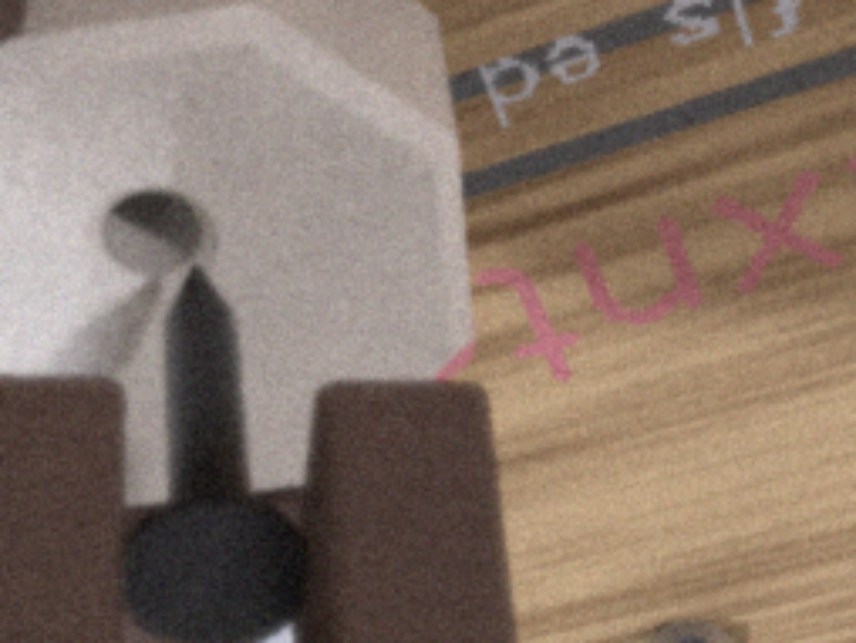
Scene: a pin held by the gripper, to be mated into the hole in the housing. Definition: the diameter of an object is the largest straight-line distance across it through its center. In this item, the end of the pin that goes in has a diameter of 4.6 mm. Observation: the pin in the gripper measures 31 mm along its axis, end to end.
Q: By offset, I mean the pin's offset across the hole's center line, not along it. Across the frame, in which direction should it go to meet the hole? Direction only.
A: left

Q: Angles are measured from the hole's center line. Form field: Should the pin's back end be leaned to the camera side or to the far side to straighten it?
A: The back end should be leaned 5° to the far side.

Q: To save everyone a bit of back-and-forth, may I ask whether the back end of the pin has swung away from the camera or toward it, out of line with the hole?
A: Toward

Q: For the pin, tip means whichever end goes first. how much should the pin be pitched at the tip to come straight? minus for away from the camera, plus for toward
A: +5°
